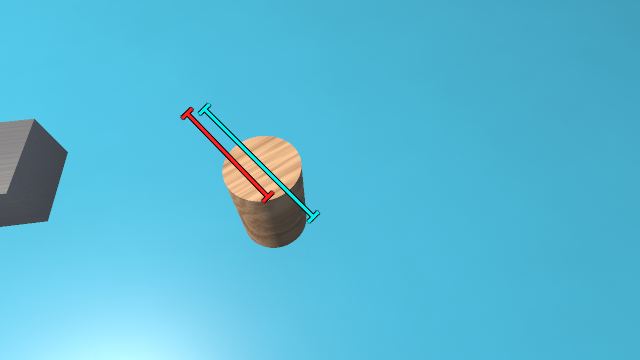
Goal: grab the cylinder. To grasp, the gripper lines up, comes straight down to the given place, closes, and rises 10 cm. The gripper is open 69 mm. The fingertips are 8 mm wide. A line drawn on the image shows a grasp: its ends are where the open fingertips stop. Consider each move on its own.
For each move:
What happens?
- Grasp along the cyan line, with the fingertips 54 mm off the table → The fingers miss it, and close on air.
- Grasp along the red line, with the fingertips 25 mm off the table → A finger hits the cylinder on the way in.
